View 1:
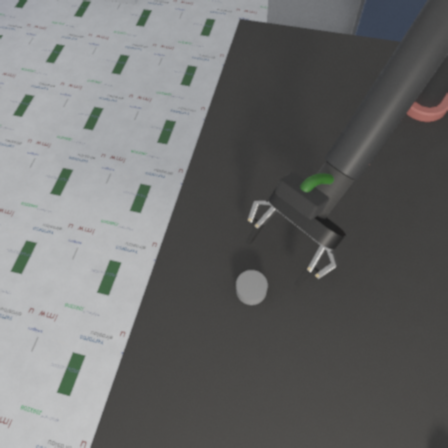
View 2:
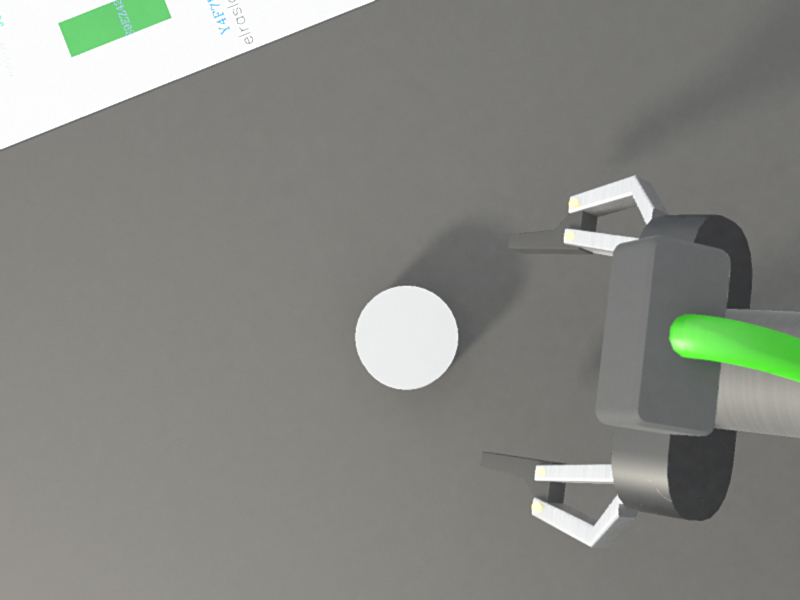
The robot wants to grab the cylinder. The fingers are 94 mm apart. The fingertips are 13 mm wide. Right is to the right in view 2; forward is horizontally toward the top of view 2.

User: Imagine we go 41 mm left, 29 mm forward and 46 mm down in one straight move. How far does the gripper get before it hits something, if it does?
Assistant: About 48 mm
